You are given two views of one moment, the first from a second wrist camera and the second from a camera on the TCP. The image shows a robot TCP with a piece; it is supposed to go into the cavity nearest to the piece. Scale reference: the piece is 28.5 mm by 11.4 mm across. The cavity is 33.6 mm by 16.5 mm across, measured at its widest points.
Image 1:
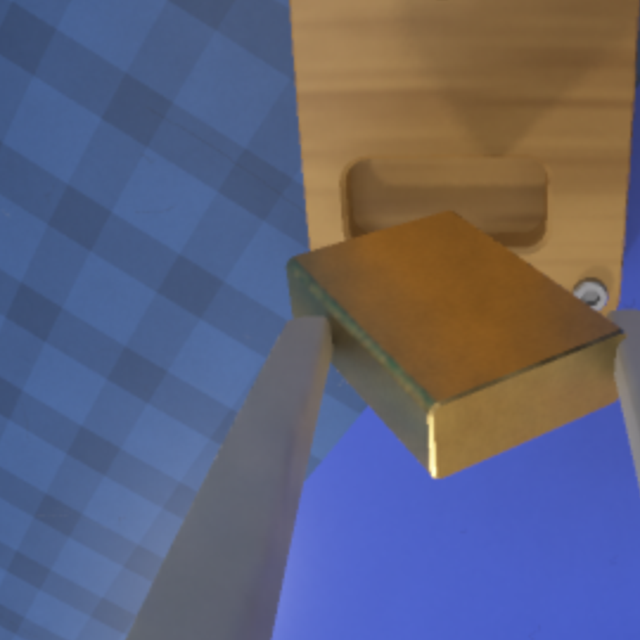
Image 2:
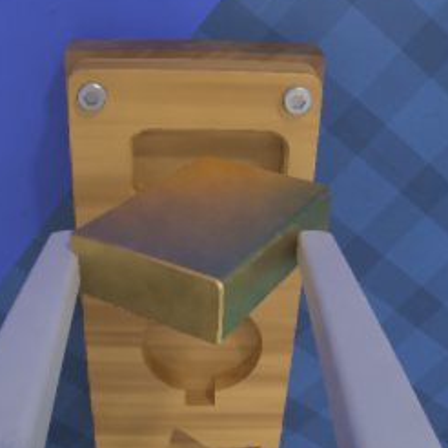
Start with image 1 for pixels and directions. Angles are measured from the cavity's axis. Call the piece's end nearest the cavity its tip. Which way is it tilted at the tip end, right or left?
left

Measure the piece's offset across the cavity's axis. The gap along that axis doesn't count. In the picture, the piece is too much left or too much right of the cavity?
Too much left

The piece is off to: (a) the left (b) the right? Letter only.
a

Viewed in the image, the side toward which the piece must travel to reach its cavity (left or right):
Right

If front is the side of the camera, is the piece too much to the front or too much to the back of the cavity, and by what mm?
Too much to the back, 3.7 mm.

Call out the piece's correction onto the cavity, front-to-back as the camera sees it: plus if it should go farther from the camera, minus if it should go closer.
-3.7 mm
